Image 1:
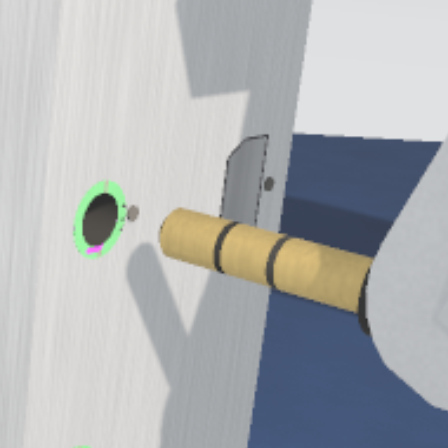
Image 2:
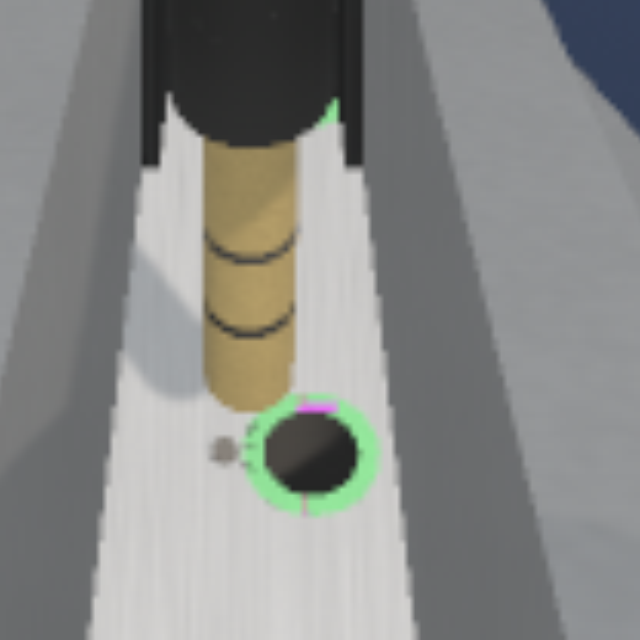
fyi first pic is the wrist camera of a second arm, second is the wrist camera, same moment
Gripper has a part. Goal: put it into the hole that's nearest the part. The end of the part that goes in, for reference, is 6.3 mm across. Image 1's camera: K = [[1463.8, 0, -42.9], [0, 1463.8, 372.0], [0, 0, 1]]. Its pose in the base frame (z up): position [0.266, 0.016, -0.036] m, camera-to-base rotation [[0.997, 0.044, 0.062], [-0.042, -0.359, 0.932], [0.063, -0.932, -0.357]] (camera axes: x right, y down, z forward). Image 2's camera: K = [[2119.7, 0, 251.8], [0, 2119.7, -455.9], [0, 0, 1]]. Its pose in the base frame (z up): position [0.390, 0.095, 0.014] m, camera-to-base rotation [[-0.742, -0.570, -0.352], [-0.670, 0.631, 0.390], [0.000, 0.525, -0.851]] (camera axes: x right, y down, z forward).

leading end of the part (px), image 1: (170, 231)
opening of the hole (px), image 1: (99, 219)
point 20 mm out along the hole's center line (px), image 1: (230, 258)
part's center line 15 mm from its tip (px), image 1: (270, 259)
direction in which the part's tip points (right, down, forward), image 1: [-0.70, -0.29, 0.66]
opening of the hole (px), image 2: (311, 452)
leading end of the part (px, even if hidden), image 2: (248, 381)
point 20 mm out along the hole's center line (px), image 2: (315, 269)
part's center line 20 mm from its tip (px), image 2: (250, 191)
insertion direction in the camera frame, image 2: [0.00, 0.85, 0.53]
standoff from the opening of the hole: 7.7 mm
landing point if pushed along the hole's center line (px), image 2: (248, 449)
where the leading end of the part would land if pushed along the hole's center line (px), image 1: (122, 217)

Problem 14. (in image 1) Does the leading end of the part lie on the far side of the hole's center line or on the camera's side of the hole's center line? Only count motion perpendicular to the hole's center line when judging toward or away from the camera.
far side

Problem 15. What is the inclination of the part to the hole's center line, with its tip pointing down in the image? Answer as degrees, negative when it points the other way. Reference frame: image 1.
1

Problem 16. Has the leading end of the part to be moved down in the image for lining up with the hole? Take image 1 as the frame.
yes

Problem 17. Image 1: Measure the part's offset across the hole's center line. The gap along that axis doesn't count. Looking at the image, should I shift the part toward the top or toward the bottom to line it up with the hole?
Shift it toward the bottom of the image.
